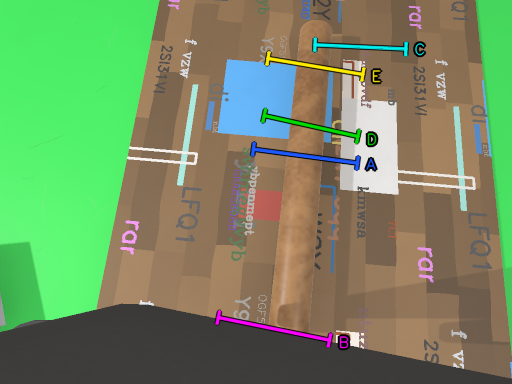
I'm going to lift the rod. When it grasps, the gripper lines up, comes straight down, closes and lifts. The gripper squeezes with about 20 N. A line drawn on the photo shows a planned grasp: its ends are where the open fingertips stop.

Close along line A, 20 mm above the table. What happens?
It slips out of the fingers as they lift.
